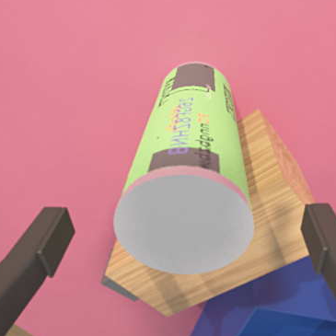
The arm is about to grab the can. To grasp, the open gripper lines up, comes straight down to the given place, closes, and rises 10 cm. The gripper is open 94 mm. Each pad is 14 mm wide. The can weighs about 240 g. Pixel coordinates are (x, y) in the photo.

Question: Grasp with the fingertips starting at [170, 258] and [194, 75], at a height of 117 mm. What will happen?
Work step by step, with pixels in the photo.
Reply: Way in: clear.
The fingers overlap it by 17 mm from their tips.
Width at the pads: 53 mm
Once gripped, the pads press on it head-on.
Weight: about 240 g
Center of mass: [192, 141], 4 mm horizontally from the middle of where it's gripped
The pads can hold that.
Answer: It's held firmly, and lifts cleanly.
